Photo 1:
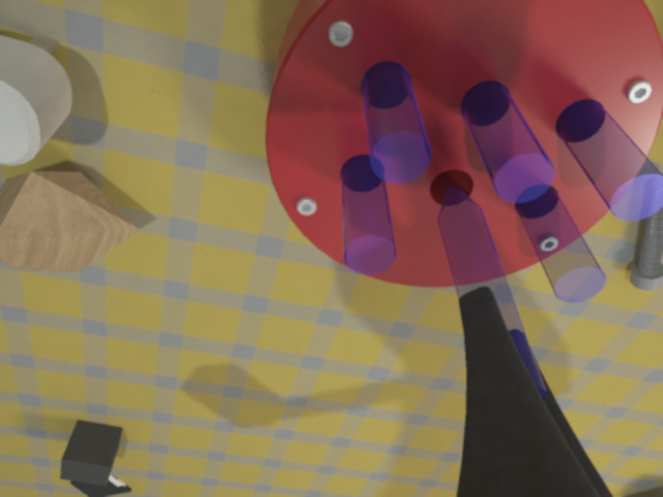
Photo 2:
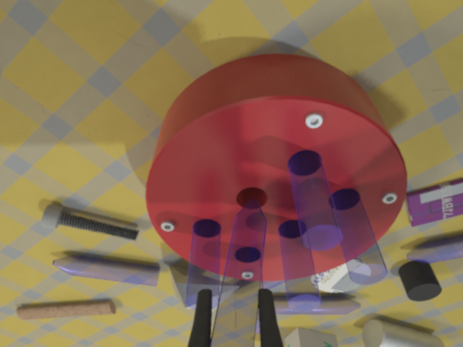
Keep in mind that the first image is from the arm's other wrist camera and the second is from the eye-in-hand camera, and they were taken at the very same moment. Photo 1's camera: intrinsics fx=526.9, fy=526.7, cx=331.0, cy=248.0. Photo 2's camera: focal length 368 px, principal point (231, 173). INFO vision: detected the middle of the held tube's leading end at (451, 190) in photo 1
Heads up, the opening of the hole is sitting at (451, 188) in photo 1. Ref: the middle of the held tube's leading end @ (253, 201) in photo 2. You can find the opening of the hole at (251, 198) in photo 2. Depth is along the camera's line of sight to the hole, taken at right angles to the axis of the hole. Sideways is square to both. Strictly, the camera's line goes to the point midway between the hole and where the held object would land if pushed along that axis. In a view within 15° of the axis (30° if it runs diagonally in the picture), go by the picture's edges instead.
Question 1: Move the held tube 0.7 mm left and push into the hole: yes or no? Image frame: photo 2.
No. Swing the held tube's rear end 8 degrees right and 3 degrees farther from the camera, pivoting on its leading end. Then make that move, and slide it straight in.
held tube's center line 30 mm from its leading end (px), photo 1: (475, 268)
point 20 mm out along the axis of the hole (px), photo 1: (464, 229)
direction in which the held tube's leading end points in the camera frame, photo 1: [-0.06, -0.75, 0.66]
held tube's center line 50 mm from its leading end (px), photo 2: (237, 311)
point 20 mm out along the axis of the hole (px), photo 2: (254, 236)
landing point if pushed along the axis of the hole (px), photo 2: (253, 198)
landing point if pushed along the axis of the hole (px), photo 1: (450, 186)
